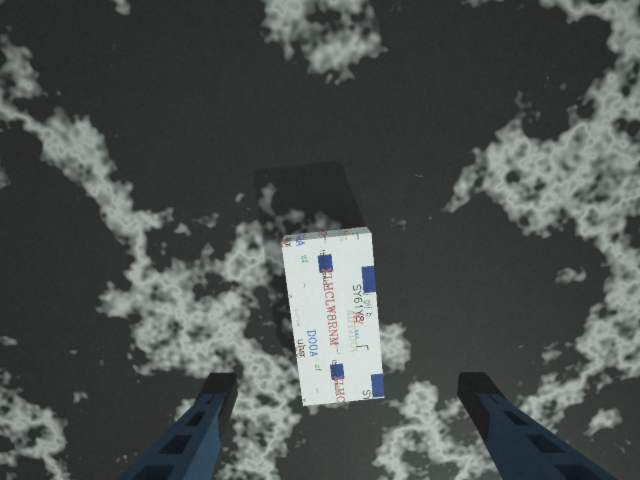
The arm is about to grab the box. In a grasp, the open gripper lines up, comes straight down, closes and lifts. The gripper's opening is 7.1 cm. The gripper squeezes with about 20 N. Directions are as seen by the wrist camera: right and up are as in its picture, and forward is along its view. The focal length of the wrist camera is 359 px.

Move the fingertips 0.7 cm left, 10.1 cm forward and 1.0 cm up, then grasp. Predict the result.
It's held firmly, and lifts cleanly.

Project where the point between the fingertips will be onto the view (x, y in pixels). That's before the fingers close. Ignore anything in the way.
(322, 300)

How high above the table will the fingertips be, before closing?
1.2 cm

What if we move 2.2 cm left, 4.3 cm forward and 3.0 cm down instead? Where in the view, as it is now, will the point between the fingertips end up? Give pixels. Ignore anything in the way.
(291, 414)

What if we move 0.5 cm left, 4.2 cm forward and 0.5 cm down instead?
(329, 356)
